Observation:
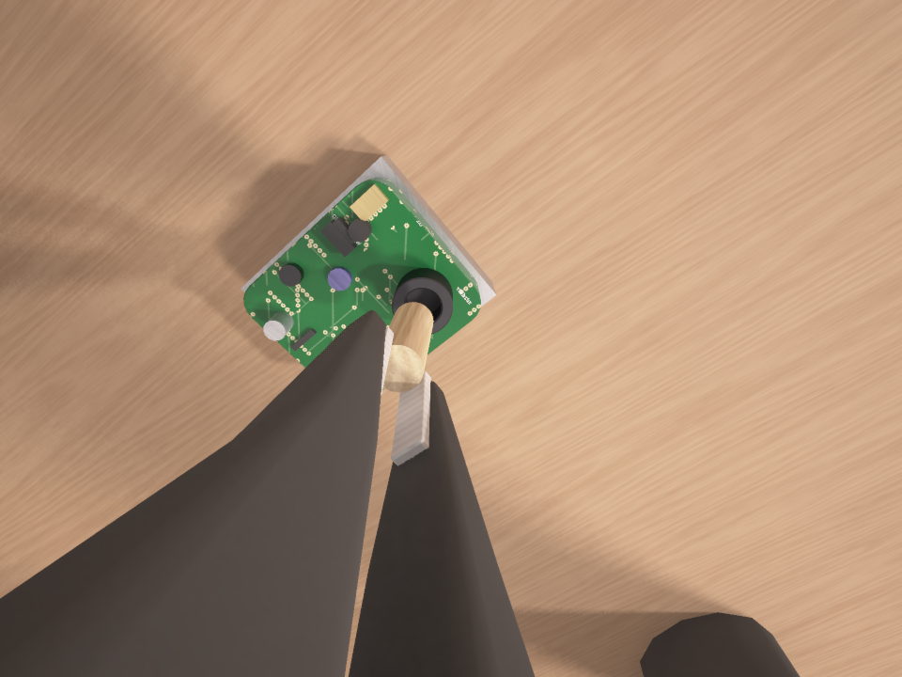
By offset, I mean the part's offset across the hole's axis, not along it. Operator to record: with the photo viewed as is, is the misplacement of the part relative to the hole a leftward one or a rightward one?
Leftward
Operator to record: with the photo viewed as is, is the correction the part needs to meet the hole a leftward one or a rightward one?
Rightward
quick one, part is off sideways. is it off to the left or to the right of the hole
to the left
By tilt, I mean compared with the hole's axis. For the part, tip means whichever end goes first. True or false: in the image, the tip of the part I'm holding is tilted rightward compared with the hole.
True
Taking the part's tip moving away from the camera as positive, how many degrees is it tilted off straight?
2°
